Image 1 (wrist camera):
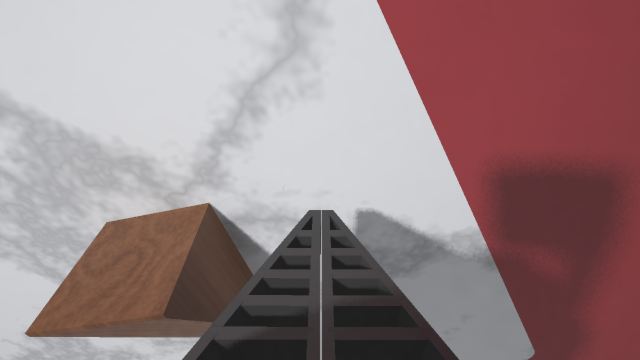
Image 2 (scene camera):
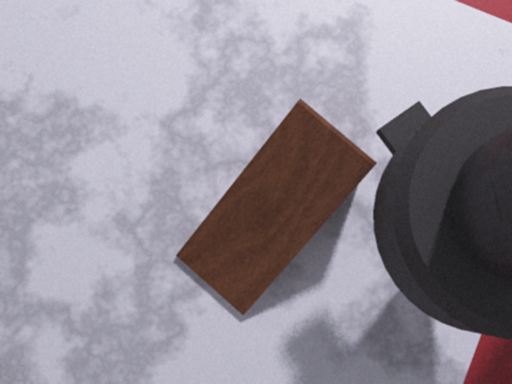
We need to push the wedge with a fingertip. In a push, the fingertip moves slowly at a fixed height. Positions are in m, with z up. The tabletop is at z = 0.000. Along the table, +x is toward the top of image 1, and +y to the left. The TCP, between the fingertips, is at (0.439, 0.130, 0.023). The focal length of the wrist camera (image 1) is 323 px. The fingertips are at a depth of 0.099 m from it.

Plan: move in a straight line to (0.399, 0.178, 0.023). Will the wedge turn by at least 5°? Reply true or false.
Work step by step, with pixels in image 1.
The push goes from (321, 229) to (196, 300).
In image 1, it goes mostly left.
The center of mass is at (183, 293). Projected to the push's height, it's at (176, 310).
The push's line passes through the center of mass.
Pushing left, through the center of mass, slides it with almost no turn.
Answer: false

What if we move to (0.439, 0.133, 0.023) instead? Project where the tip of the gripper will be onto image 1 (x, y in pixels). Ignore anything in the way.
(313, 229)

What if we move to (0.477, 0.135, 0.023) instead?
(302, 117)

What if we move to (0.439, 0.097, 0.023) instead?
(430, 229)
